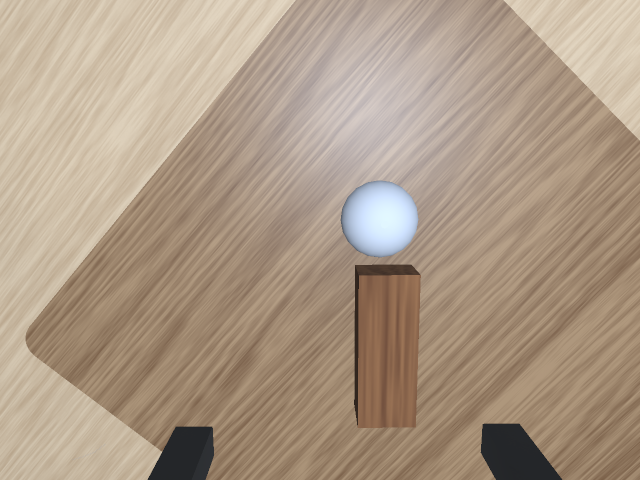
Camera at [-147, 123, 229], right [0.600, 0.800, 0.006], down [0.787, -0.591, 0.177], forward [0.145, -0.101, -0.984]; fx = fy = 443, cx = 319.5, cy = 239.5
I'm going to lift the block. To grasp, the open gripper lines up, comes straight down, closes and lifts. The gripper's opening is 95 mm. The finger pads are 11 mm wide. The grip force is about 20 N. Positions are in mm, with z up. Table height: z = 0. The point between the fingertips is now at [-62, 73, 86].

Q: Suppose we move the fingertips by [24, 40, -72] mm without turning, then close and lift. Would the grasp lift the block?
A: Yes
